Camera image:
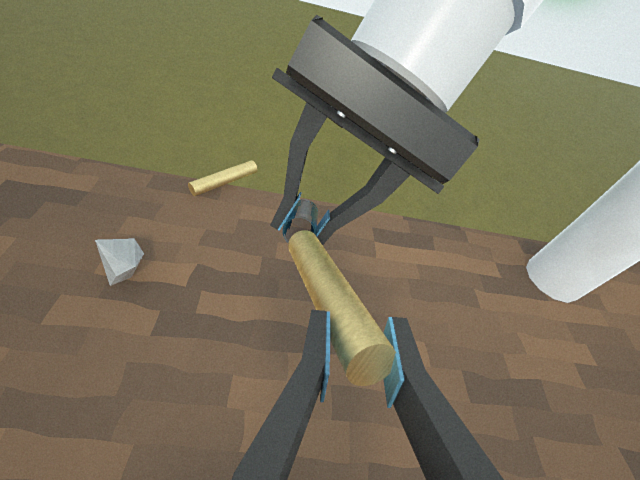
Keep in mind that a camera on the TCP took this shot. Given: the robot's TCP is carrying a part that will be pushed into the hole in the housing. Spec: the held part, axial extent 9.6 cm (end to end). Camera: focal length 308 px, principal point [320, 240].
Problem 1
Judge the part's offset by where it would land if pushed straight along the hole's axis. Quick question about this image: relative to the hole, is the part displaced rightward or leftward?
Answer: It's displaced rightward.
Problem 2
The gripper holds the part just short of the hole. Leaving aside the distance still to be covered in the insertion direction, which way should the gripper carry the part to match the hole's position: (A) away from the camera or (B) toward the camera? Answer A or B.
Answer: B
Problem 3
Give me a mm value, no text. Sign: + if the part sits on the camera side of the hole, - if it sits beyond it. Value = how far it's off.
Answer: -2
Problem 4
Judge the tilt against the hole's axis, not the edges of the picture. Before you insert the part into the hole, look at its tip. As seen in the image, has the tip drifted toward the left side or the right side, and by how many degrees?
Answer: The left side, 18 degrees
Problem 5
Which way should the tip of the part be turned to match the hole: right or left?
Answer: Right
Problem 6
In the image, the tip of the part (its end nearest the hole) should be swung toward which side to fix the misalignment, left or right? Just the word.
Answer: right
